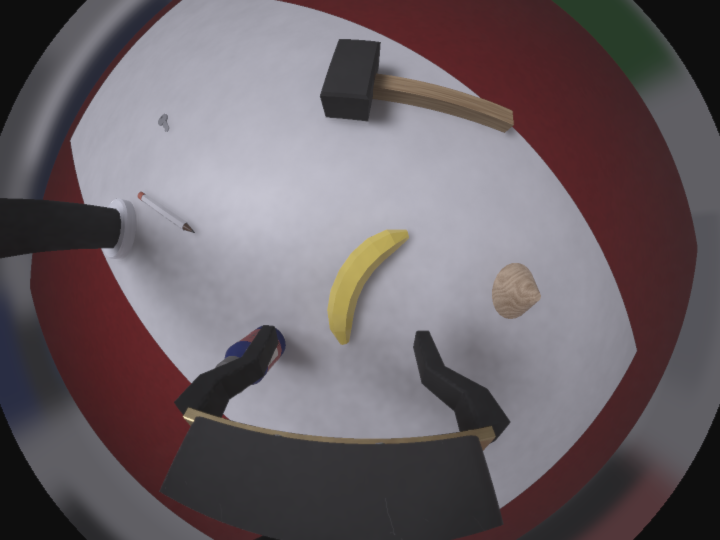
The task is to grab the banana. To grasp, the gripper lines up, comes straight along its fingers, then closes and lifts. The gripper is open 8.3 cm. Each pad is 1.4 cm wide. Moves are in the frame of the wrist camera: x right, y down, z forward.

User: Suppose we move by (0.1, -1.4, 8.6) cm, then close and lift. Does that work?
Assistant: Yes

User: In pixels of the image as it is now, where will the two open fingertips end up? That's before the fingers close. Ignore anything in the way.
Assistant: (307, 297) and (395, 299)

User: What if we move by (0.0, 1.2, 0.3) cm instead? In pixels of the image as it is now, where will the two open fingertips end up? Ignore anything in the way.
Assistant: (279, 352) and (412, 357)

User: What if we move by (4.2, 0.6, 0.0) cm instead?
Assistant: (345, 347) and (476, 344)

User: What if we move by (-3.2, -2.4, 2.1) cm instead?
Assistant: (244, 292) and (359, 297)

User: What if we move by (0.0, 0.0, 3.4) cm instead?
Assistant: (291, 323) and (404, 327)

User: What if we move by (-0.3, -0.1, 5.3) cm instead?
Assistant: (294, 317) and (396, 320)

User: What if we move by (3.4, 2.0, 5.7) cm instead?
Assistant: (340, 341) and (437, 341)

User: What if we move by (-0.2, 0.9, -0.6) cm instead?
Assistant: (271, 351) and (412, 356)

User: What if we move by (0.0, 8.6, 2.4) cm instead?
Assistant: (297, 425) and (400, 429)
